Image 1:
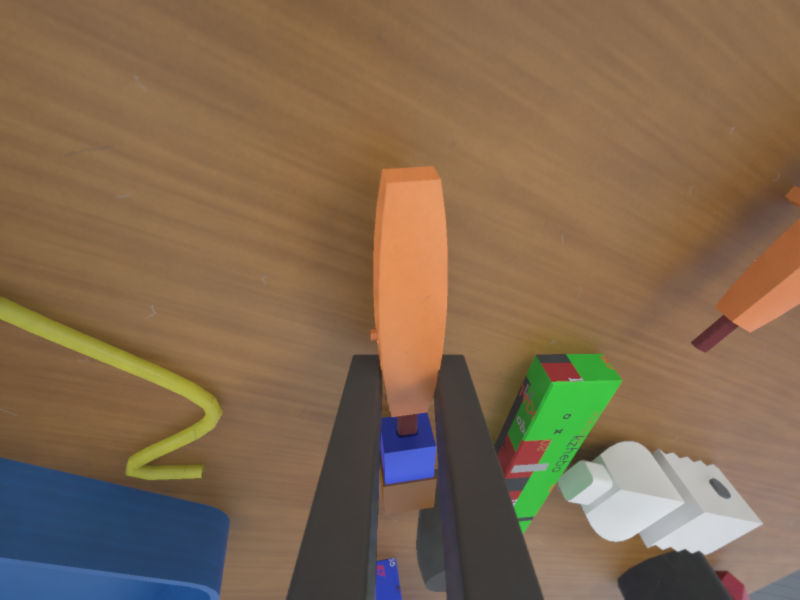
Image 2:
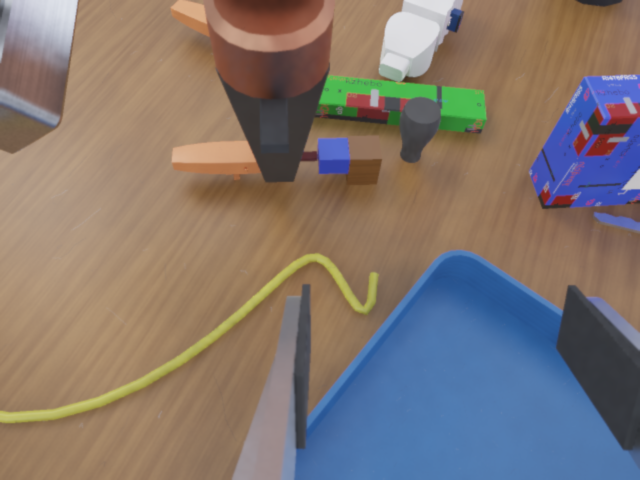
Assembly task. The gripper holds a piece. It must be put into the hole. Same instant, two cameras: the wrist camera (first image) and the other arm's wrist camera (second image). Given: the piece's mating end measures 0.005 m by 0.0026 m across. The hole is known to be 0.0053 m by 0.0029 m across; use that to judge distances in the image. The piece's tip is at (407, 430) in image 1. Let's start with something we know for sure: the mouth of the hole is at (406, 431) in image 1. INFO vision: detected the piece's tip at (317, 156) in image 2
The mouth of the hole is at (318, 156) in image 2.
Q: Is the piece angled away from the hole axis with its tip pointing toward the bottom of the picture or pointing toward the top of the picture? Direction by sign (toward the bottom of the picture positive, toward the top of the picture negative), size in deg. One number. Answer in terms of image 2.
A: 0
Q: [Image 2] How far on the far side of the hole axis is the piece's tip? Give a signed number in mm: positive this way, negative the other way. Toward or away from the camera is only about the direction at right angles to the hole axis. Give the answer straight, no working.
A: 0.1
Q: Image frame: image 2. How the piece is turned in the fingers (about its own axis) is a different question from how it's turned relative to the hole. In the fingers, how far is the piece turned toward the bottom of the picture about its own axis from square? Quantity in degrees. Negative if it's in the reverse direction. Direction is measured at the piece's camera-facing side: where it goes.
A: -9
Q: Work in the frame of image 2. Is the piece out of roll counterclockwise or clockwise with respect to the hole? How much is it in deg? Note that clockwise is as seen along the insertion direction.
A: 0 degrees
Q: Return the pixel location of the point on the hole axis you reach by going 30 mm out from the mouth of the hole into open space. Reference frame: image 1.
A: (408, 349)
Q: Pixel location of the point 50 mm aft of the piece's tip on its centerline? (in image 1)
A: (409, 271)
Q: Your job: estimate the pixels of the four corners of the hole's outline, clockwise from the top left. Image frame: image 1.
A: (395, 428), (415, 425), (417, 434), (397, 437)
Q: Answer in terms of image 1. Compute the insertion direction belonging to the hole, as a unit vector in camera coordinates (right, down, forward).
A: [0.00, 0.79, 0.61]
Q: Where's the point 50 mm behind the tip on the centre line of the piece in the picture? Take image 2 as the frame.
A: (213, 158)
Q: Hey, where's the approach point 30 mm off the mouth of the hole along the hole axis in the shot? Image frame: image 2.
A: (256, 157)
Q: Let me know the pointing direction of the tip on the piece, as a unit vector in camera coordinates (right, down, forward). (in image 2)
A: [1.00, -0.03, 0.07]
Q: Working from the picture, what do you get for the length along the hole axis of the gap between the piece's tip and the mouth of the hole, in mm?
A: 0.6 mm
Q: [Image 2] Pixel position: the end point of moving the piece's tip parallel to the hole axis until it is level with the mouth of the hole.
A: (318, 156)
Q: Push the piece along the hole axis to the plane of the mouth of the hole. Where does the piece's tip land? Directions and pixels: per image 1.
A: (407, 431)
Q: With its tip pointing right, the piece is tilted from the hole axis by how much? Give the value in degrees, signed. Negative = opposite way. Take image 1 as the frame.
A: 0
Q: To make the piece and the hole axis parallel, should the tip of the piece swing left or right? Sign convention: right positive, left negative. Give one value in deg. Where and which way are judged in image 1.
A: 0
